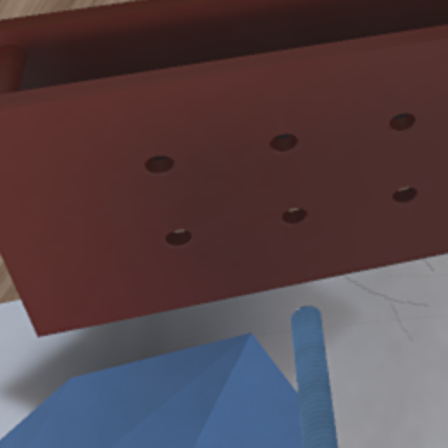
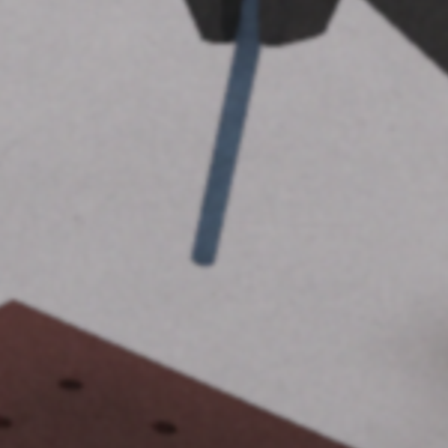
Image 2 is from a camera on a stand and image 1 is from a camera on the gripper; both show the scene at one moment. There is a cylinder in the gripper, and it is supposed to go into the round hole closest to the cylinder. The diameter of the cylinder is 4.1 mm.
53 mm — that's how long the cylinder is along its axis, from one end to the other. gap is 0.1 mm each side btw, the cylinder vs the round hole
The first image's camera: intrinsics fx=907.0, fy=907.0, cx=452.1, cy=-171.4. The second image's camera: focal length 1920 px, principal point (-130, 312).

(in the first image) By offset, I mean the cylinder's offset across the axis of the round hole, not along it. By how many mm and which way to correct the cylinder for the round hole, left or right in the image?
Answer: 1.0 mm left
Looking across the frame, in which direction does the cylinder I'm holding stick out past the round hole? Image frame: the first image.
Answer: To the right.
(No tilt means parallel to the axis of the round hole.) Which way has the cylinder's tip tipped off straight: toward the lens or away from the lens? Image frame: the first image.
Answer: Away from the lens, by 3.5°.
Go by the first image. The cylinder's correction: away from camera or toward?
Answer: Away from the camera.
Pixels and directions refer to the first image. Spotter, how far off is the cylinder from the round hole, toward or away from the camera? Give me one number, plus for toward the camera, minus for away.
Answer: +2.2 mm
